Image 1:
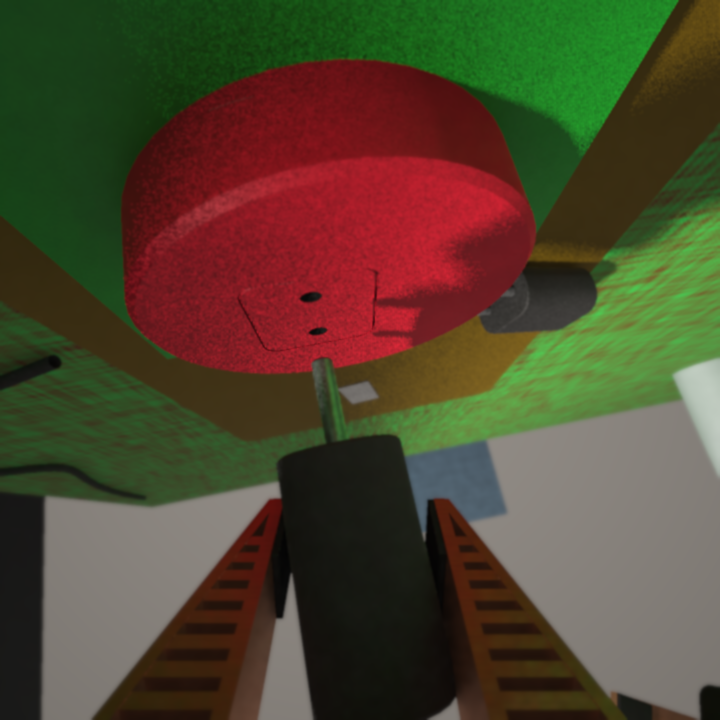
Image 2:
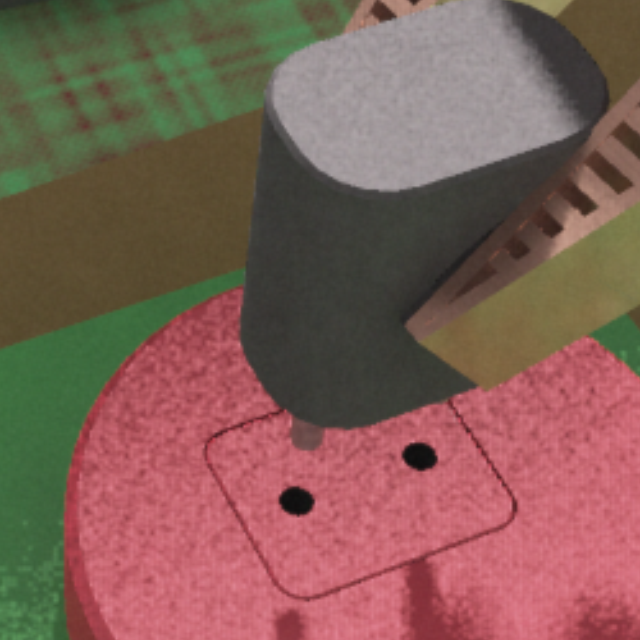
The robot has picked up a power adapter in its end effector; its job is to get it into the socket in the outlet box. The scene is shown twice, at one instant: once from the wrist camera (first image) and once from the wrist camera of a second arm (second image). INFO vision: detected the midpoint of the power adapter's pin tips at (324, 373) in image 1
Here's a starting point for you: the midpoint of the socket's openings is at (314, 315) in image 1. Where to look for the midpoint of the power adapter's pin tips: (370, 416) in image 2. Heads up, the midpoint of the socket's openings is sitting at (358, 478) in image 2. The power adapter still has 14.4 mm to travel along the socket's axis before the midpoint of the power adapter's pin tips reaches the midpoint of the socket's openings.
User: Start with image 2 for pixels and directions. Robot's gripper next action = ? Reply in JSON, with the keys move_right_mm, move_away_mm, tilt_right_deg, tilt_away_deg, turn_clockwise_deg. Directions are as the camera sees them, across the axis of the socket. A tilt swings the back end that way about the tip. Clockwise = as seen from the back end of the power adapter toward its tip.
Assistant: {"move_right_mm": 0.1, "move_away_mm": -0.2, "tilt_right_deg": 0, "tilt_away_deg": 0, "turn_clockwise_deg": 0}
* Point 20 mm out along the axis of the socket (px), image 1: (330, 397)
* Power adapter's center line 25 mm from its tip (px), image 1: (346, 488)
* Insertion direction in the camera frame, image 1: [-0.20, -0.92, 0.33]
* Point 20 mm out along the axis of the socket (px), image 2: (376, 392)
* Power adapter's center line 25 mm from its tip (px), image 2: (395, 297)
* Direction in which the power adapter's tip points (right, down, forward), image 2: [0.01, 0.64, 0.77]
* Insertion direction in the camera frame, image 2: [0.01, 0.64, 0.77]
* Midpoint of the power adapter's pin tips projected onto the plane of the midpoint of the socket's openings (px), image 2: (358, 477)
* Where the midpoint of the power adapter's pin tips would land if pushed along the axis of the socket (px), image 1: (313, 315)
